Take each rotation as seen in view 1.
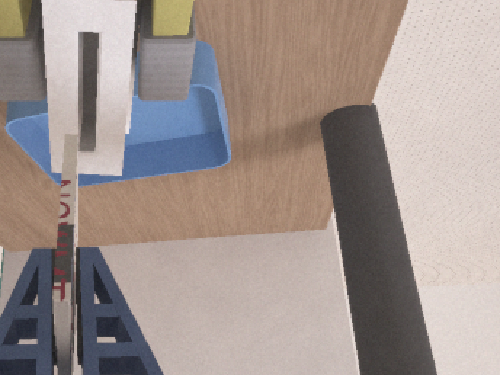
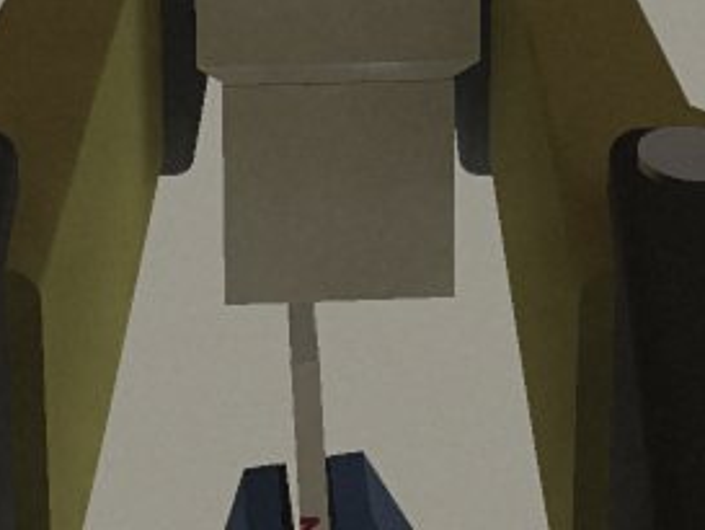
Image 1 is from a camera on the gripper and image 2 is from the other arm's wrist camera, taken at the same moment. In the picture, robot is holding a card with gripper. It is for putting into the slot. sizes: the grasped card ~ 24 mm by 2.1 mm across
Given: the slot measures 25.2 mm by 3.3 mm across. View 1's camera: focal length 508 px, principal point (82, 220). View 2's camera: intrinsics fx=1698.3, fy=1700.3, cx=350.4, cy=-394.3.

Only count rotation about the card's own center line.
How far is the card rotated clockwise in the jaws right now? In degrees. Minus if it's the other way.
-0.5
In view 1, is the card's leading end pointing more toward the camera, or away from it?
Away
